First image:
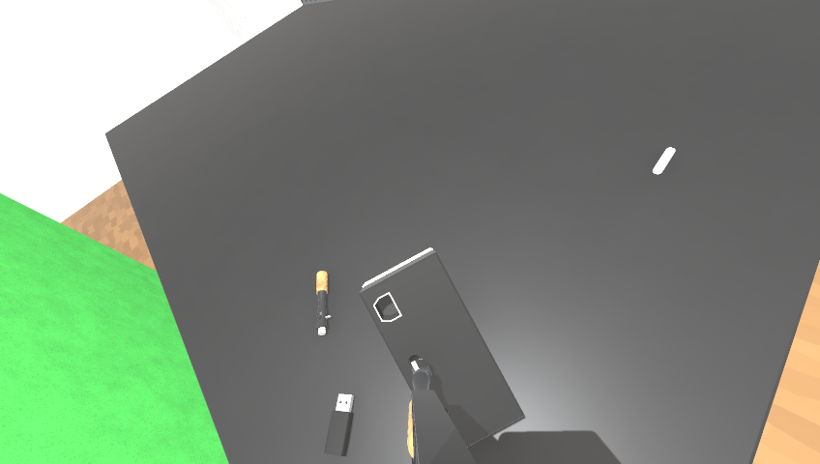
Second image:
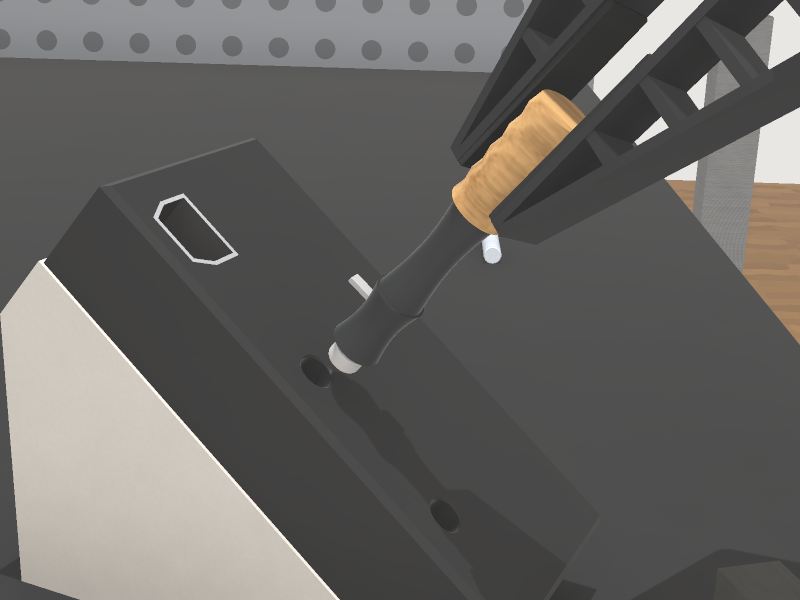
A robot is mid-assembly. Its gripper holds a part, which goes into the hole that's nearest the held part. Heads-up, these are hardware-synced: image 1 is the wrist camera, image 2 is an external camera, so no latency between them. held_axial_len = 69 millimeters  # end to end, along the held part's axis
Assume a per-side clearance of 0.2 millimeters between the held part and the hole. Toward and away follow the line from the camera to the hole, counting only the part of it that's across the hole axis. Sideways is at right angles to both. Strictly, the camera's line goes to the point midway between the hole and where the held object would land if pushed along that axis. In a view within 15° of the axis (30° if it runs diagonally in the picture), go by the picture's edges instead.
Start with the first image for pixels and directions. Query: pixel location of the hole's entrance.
(414, 361)
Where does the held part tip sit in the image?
(420, 364)
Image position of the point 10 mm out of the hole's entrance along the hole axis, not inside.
(415, 368)
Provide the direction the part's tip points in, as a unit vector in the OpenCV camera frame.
[0.06, 0.02, 1.00]
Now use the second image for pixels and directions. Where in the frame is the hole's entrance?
(317, 371)
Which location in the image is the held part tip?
(342, 359)
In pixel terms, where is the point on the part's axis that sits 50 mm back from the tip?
(497, 189)
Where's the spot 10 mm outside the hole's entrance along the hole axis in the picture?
(347, 340)
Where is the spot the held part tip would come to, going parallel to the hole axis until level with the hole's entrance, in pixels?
(330, 372)
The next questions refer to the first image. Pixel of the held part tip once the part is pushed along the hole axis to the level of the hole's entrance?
(420, 361)
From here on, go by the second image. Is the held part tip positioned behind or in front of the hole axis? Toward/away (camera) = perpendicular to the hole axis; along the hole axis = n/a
Behind
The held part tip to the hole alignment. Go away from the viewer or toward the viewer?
Toward
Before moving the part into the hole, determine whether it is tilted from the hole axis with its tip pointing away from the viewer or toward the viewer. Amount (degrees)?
Away, 2.9 degrees
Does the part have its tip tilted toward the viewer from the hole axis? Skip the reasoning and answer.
No
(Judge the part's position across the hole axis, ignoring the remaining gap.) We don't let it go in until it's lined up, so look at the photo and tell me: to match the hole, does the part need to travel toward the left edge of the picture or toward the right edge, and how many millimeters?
Toward the left edge, 2.0 mm
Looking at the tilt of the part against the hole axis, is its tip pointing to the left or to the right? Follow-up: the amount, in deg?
Right, 1.9 degrees
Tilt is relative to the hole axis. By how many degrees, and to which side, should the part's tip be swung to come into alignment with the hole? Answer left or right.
1.9 degrees, left
